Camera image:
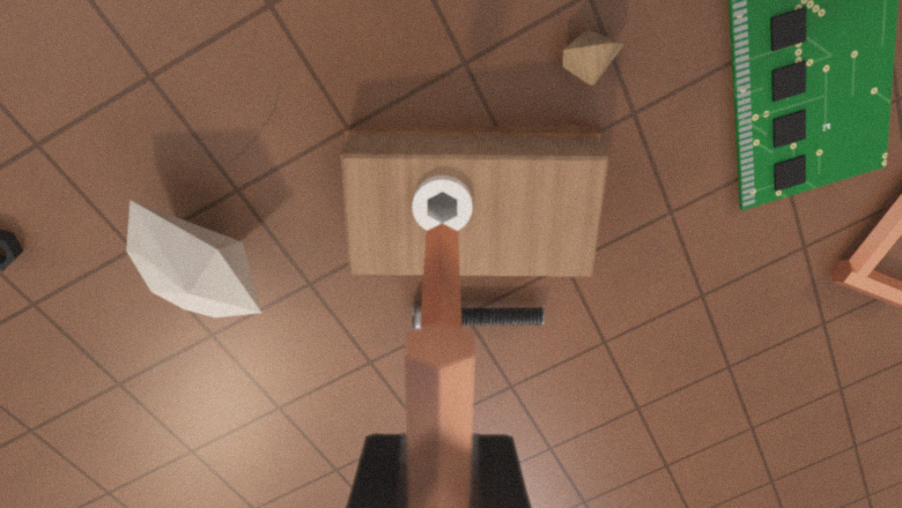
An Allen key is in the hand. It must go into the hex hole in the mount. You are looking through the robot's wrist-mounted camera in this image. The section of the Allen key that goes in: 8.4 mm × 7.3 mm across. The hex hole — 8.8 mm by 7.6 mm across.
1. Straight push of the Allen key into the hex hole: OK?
Yes. It's lined up and straight, so slide it straight in.

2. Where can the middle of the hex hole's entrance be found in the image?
[442, 207]

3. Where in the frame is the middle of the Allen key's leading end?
[442, 238]

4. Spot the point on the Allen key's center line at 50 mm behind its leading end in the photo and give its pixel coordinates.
[440, 382]

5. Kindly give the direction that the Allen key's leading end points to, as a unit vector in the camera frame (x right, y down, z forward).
[0.00, -0.48, 0.88]

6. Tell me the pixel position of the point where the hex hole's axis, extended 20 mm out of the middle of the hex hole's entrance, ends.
[442, 245]

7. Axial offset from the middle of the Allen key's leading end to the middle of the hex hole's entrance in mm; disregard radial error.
16 mm

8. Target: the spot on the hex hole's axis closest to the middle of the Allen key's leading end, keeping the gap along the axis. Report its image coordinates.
[442, 237]

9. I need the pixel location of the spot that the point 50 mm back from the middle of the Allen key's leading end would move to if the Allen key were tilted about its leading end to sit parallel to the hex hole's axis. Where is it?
[440, 383]
